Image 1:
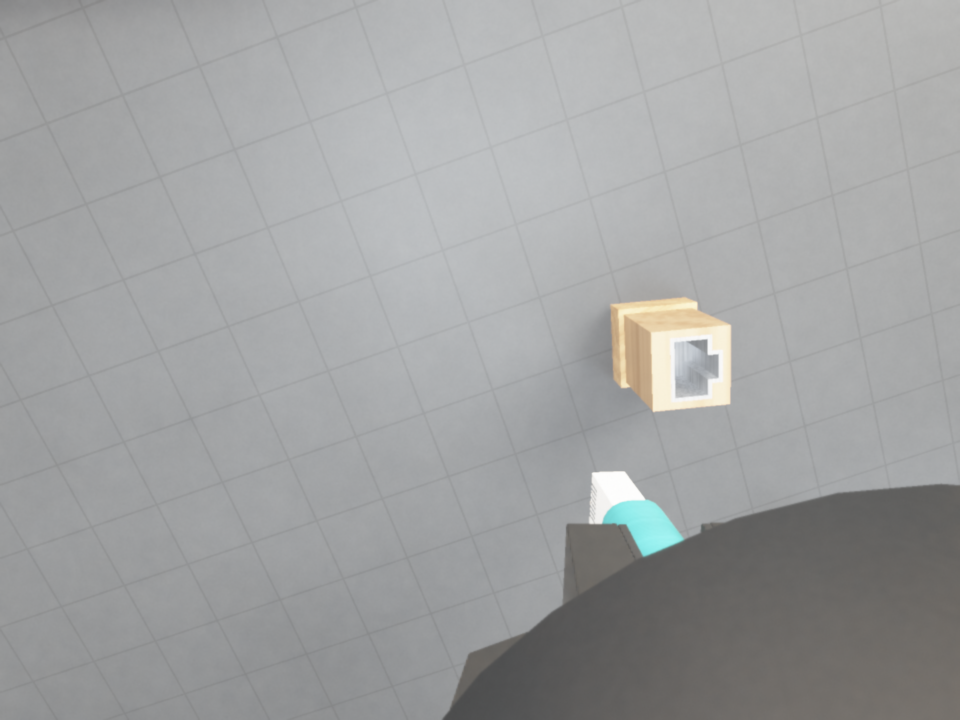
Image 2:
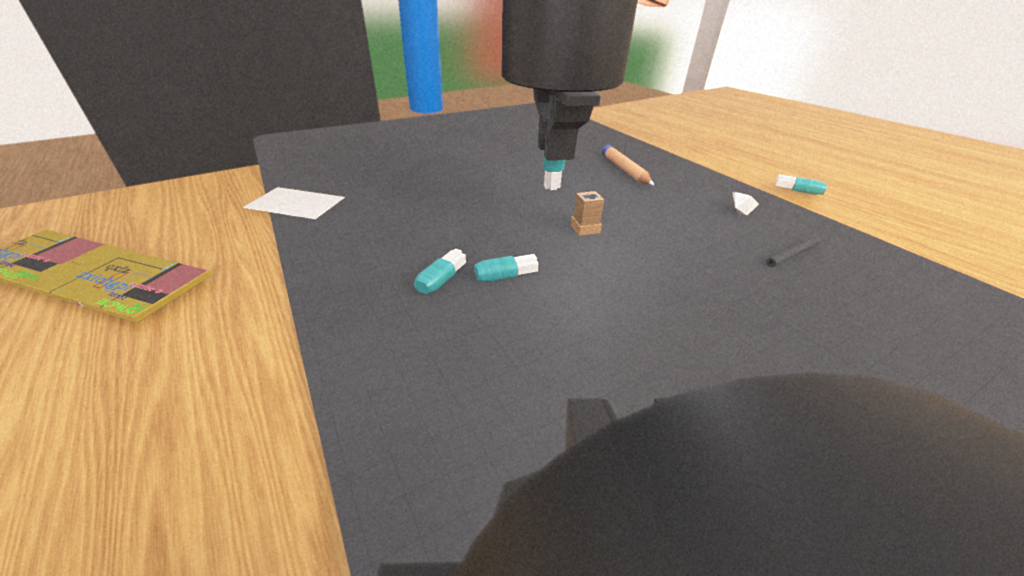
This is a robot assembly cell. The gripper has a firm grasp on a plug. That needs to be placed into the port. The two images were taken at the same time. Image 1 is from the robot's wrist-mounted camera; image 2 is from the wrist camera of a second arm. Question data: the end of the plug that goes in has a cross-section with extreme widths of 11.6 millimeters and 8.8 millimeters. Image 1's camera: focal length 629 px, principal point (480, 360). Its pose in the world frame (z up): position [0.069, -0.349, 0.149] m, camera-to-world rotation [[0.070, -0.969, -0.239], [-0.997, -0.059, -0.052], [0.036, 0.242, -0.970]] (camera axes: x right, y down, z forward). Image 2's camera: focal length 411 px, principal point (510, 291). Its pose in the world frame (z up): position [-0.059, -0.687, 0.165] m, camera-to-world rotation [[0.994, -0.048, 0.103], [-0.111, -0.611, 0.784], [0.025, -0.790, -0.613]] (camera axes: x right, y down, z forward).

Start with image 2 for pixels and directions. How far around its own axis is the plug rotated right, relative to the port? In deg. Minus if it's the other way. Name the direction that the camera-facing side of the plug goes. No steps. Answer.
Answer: -6
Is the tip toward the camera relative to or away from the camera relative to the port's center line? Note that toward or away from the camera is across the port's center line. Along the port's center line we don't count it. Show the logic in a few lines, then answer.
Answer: Image 2: tip at (552, 186), port at (590, 196)
Image 1: tip at (606, 497), port at (691, 368)
Let g be the gap along the axis, d the offset away from image 2's camera, and s the offset to the right in image 2
s ≈ -30.7 mm
In image 2 it looks 4.1 mm out along the axis: 0.91 g + 0.41 d + 0.02 s = 4.1
In image 1 it looks 2.5 mm out along the axis: 0.43 g - 0.87 d - 0.23 s = 2.5
Solving: g = 2.3 mm, d = 6.4 mm
Answer: Away
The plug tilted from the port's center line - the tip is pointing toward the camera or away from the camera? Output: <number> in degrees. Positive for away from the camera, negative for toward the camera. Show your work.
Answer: If it were straight, the plug would be seen about 67° from end-on
It's seen about 63° from end-on
Its rear end leans 67 - 63 = 4° toward the camera, so its tip points away from the camera
Answer: 4
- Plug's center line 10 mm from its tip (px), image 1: (621, 522)
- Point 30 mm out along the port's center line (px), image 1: (761, 418)
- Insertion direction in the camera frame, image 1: [-0.04, -0.24, 0.97]
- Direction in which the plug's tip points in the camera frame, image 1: [-0.10, -0.26, 0.96]
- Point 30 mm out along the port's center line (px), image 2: (596, 158)
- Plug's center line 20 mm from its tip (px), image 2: (554, 162)
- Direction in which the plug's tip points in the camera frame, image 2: [-0.01, 0.74, 0.67]
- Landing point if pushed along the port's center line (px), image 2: (551, 189)
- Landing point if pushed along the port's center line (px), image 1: (603, 492)
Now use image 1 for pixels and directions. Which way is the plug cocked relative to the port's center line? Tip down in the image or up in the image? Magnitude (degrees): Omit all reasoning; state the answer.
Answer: Up, 1 deg
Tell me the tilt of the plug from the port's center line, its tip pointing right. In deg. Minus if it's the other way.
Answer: -4
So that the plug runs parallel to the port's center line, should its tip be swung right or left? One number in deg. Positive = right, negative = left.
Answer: 4
